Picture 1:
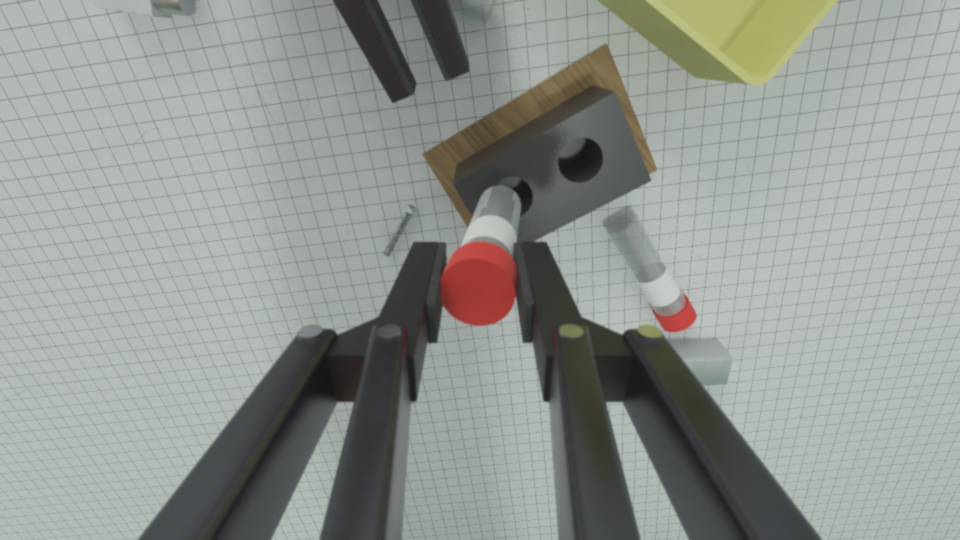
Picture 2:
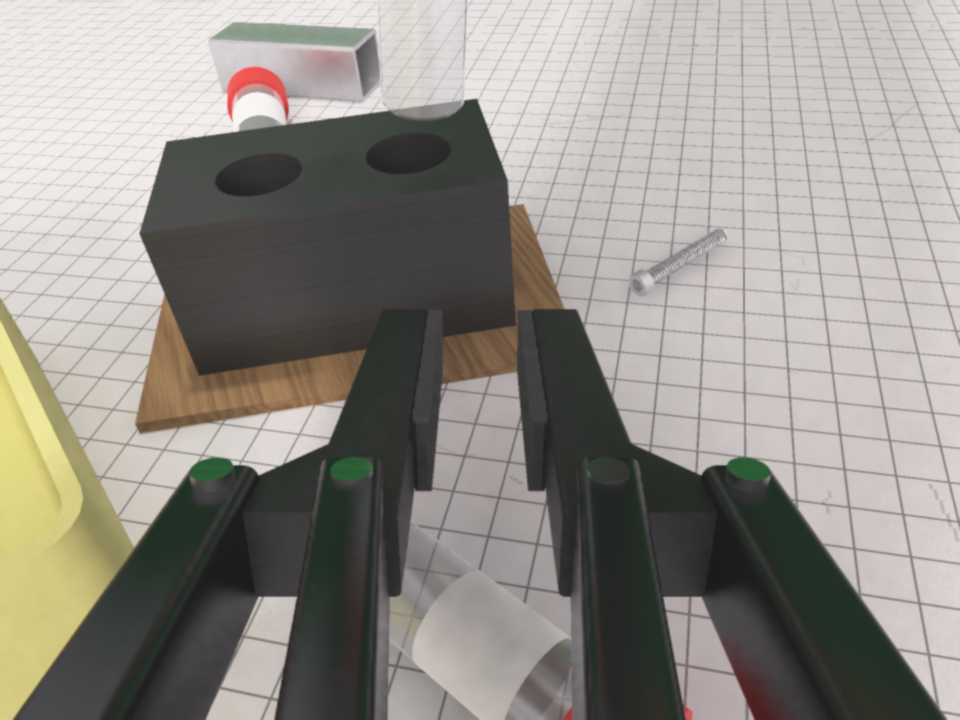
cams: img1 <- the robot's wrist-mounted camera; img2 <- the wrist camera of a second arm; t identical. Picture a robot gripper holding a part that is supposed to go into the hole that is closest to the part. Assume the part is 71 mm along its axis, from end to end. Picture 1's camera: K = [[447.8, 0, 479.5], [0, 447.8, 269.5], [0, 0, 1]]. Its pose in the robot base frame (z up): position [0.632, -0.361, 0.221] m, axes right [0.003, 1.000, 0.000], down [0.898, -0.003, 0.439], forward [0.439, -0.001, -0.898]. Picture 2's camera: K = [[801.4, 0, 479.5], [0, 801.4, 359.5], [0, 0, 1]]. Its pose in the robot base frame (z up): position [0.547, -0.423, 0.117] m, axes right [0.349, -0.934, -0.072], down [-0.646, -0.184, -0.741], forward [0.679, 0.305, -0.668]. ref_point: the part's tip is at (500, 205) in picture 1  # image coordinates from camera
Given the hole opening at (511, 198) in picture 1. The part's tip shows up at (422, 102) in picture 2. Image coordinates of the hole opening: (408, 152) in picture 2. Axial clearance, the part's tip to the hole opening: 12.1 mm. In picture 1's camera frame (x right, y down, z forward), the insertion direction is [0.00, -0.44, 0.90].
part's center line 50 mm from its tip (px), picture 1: (485, 258)
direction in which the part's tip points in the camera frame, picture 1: [0.12, -0.45, 0.88]
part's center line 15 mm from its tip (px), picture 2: (422, 28)
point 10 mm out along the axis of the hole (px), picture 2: (401, 108)
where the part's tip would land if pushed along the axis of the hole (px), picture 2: (429, 157)
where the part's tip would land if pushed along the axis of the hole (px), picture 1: (498, 196)
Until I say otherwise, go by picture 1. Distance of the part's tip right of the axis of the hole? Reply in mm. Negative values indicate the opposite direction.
-5.1
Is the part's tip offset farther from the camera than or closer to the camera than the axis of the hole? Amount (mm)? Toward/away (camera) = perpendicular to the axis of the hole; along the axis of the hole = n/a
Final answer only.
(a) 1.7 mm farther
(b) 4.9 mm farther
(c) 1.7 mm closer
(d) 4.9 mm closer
c
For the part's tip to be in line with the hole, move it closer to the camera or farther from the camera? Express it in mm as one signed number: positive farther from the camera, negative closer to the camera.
1.7
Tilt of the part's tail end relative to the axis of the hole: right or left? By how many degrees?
left, 7 degrees
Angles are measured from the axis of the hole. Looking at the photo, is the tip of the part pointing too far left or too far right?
It's pointing too far right.
